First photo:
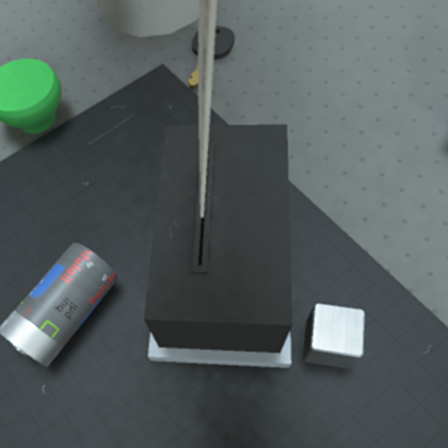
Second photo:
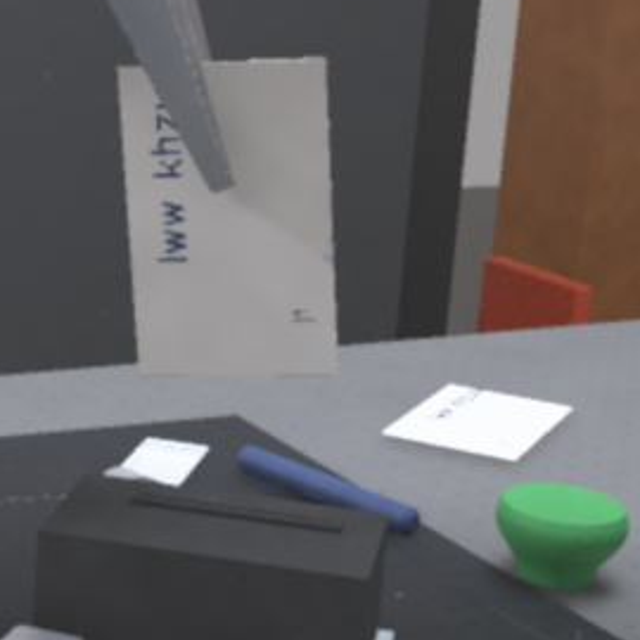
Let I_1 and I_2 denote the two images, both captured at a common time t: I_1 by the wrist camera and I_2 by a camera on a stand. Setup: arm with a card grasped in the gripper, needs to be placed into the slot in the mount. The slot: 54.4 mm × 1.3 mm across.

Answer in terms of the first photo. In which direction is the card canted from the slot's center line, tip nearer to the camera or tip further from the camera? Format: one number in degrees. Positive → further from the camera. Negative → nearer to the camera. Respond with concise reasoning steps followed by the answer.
Tip at (200, 135)
30 mm back along its center line: (203, 57)
If it were straight, that would be at (193, 46)
The difference has a component of 10.7 px nearer to the camera
At about 2.94 px/mm, that's 10.7 / 2.94 = 3.6 mm
Its tail end leans asin(3.6 / 30) = 7° that way, so its tip points further from the camera
Answer: 7
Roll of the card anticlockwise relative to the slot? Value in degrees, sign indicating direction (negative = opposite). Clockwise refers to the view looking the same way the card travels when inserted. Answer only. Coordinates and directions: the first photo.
4
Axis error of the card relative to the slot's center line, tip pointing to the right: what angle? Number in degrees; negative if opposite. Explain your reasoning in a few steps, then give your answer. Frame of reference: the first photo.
Tip at (200, 135)
30 mm back along its center line: (203, 57)
If it were straight, that would be at (193, 46)
The difference has a component of 8.7 px to the right
At about 4.21 px/mm, that's 8.7 / 4.21 = 2.1 mm
Its tail end leans asin(2.1 / 30) = 4° that way, so its tip points to the left
Answer: -4
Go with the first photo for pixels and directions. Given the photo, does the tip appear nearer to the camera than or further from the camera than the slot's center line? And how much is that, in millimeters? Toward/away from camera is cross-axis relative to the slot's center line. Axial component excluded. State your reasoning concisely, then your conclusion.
The first photo: tip at (200, 135), slot at (204, 202)
The second photo: tip at (237, 375), slot at (236, 508)
Let g be the gap along the axis, d the offset away from the first photo's camera, and s the offset to the right in the first photo
s ≈ 0.7 mm
In the first photo it looks 19.7 mm out along the axis: 0.57 g + 0.82 d = 19.7
In the second photo it looks 35.8 mm out along the axis: 0.94 g - 0.01 d - 0.34 s = 35.8
Solving: g = 38.3 mm, d = -2.6 mm
Answer: 2.6 mm nearer
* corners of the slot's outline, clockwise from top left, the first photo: (205, 148), (209, 148), (201, 263), (198, 263)
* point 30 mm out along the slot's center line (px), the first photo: (199, 148)
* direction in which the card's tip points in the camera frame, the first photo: [0.02, 0.29, 0.96]
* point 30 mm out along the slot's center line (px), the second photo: (244, 404)
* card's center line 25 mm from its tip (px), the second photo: (232, 287)
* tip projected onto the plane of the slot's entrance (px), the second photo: (227, 508)
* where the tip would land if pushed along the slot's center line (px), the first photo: (206, 207)
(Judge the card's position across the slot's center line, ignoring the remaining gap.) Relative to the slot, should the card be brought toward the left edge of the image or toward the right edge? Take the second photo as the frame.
It should be brought toward the right edge.
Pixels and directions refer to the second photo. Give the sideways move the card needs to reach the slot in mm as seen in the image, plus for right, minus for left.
+2.4 mm
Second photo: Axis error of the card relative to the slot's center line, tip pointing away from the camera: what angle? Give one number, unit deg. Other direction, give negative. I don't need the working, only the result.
4
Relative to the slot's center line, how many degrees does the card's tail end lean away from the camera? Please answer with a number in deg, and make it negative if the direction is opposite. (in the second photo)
-4
